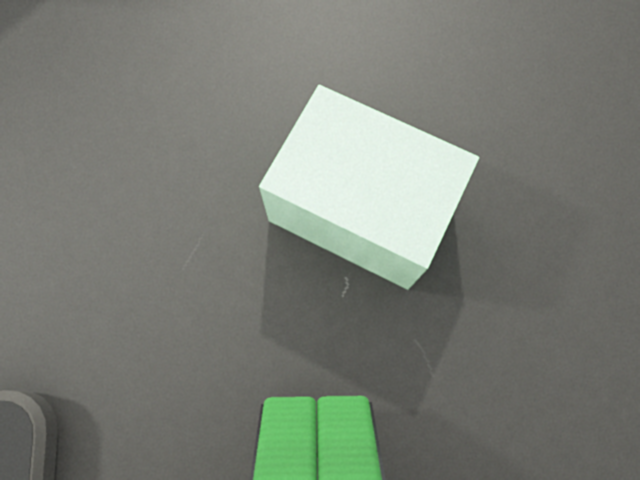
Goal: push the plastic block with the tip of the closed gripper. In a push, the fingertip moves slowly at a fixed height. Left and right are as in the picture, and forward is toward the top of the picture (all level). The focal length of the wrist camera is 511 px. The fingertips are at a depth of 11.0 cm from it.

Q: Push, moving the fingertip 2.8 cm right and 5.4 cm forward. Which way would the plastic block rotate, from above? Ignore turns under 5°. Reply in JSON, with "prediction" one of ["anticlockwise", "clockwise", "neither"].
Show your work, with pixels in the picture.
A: The push goes from [316, 423] to [432, 188].
In the picture, it goes mostly up.
The center of mass is at [365, 191]. Projected to the push's height, it's at [363, 198].
The push's line passes right of the center of mass.
Pushing up, right of the center of mass, turns it counterclockwise.
Answer: {"prediction": "anticlockwise"}
